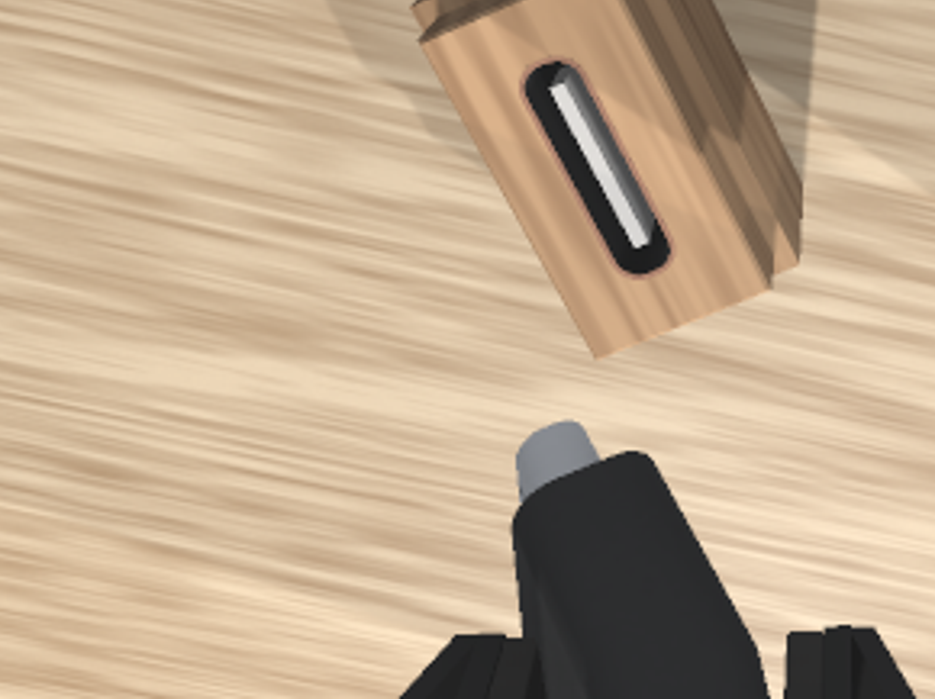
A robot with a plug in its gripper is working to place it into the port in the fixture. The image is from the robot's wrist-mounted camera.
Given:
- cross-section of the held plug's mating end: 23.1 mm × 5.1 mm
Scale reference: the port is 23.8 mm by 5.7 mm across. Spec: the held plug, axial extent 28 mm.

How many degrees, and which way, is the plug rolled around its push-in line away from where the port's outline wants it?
22.7° clockwise.

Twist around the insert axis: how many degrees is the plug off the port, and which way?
22.7°, clockwise

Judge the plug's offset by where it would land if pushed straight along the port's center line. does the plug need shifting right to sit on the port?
no

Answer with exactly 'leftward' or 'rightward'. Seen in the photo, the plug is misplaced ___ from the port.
rightward

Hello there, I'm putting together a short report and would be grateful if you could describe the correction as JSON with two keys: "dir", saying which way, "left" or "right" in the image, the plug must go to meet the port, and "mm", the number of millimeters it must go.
{"dir": "left", "mm": 5.9}

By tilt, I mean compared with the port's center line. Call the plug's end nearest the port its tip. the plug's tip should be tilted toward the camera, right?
no

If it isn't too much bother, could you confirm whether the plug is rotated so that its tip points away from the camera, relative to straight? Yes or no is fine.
No

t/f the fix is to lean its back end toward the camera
true

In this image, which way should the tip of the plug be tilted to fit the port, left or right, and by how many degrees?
Right, 33.5 degrees

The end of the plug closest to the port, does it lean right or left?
It leans left.

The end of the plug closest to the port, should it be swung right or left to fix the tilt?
It should be swung right.

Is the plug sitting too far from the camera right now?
Yes
